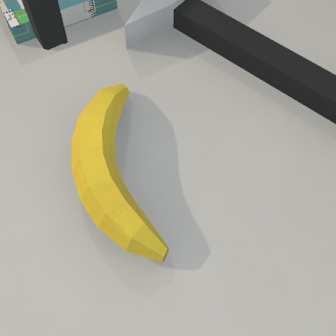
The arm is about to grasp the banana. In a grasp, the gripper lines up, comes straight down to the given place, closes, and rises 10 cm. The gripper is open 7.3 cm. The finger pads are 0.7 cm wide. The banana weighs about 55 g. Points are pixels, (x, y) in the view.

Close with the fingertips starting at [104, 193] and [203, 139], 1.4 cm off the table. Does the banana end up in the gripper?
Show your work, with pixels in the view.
Way in: a finger hits the banana at [99, 182].
Answer: No
